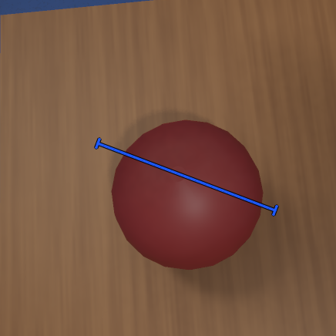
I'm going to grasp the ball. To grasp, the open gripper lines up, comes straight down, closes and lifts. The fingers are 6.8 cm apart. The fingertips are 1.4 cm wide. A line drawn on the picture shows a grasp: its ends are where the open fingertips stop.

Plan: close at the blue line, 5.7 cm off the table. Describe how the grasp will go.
It slips out of the fingers as they lift.
